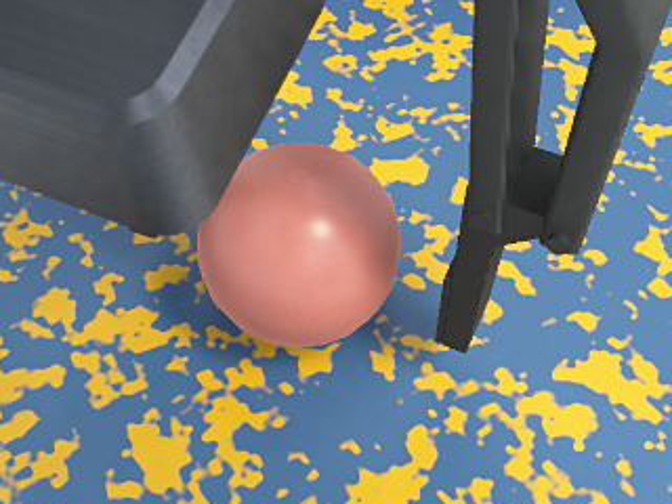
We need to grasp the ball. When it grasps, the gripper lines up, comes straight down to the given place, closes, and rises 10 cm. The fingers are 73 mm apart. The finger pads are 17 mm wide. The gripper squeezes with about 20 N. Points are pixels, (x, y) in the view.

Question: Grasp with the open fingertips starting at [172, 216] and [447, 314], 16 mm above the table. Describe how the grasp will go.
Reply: It's held firmly, and lifts cleanly.
